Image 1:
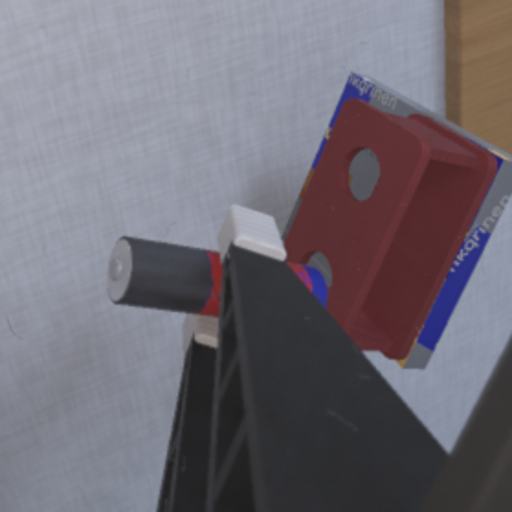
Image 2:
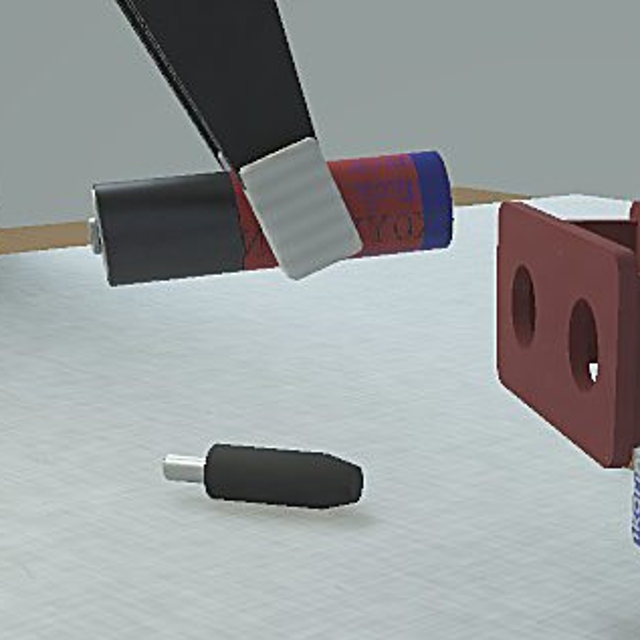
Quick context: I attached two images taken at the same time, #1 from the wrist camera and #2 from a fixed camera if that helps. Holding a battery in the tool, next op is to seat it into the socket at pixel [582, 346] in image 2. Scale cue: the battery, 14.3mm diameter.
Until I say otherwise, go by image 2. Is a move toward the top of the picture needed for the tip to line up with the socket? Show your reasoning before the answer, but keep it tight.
Tip at (442, 199), socket at (582, 346)
Gap along the axis ≈ 20.2 mm
Pushed straight in, it lands at (571, 198)
Its miss has a component of 148.4 px toward the top of the picture
Scale that way ≈ 6.64 px/mm
Offset = 148.4 / 6.64 = 22.3 mm
So: no
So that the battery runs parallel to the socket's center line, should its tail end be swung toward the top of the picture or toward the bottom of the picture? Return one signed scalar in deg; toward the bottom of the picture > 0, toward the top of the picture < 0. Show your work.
Tip at (442, 199)
50 mm back along its center line: (99, 236)
If it were straight, that would be at (95, 203)
The difference has a component of 32.9 px toward the bottom of the picture
At about 7.29 px/mm, that's 32.9 / 7.29 = 4.5 mm
Its tail end leans asin(4.5 / 50) = 5° that way, so its tip points toward the top of the picture
So: -5
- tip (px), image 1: (310, 297)
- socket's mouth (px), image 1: (313, 277)
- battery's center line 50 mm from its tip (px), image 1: (118, 269)
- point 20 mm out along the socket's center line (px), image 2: (456, 351)
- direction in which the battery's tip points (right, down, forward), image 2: [0.95, -0.17, 0.27]
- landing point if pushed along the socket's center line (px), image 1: (372, 302)
